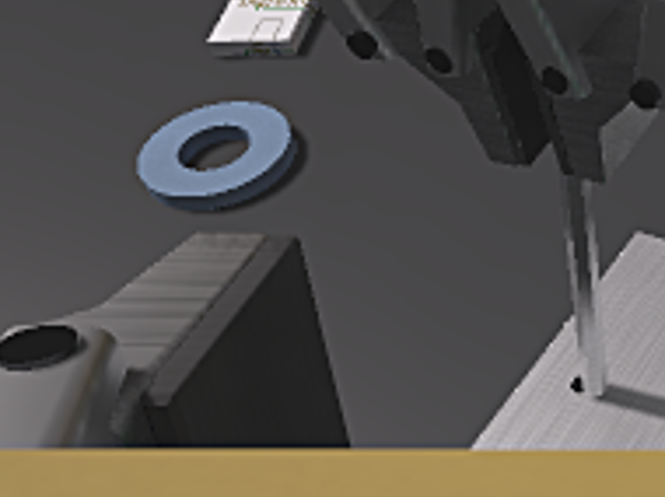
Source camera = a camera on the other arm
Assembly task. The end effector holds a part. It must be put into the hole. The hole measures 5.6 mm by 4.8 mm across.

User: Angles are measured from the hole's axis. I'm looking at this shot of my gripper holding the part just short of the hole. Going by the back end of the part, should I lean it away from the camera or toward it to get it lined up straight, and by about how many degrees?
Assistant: Away from the camera, 3°
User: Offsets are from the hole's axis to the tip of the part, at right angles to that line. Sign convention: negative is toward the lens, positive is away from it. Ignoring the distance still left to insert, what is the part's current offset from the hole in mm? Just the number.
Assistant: -2.6
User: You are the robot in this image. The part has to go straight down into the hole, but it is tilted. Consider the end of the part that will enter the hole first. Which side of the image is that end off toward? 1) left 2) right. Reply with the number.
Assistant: 1
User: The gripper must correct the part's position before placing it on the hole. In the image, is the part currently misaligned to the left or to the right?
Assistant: To the right
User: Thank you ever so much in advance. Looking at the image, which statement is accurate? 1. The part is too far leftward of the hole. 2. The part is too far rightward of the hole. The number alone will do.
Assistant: 2
